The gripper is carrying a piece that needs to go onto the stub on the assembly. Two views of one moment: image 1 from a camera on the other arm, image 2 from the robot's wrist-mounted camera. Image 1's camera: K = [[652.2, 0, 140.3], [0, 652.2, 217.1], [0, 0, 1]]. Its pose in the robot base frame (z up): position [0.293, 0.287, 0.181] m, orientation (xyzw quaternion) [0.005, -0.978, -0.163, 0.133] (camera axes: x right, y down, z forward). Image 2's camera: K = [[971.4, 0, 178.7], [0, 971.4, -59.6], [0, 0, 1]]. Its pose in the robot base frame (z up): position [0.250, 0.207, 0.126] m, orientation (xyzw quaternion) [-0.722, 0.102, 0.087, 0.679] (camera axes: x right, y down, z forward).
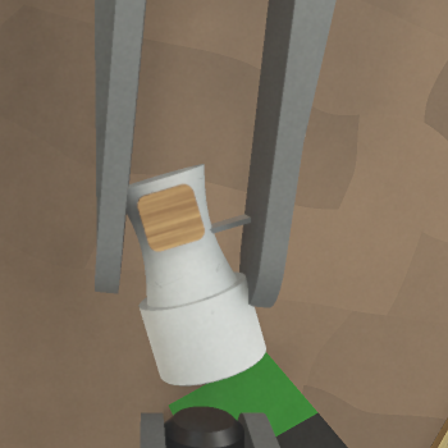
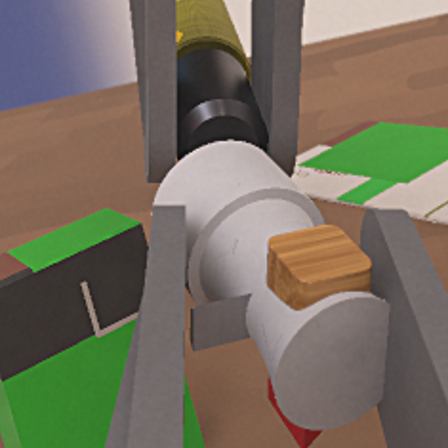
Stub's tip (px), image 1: [203, 418]
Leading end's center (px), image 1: [212, 361]
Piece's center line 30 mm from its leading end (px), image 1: [170, 217]
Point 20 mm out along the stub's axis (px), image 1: [204, 318]
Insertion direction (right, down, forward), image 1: [0.00, 0.99, 0.13]
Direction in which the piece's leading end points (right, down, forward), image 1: [0.29, 0.95, 0.09]
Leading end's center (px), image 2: [216, 203]
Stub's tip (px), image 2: [223, 148]
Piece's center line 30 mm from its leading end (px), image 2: [310, 322]
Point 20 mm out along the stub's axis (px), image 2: [240, 211]
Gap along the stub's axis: 9.8 mm
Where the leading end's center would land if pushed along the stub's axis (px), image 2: [209, 173]
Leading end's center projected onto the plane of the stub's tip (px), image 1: [212, 409]
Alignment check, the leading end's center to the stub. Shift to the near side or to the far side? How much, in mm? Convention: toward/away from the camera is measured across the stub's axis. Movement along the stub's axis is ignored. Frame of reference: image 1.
Near side, 4.6 mm
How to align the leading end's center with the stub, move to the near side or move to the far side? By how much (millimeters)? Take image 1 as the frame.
Near side, 4.6 mm
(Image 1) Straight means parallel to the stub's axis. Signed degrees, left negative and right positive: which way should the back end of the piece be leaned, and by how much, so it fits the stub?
+17°
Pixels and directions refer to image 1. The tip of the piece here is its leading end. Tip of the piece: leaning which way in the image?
Right
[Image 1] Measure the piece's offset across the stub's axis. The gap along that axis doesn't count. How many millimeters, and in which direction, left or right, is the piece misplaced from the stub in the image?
1.7 mm, right
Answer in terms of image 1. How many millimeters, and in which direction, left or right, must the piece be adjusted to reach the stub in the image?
1.7 mm, left
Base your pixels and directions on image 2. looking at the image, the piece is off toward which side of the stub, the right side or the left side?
the left side
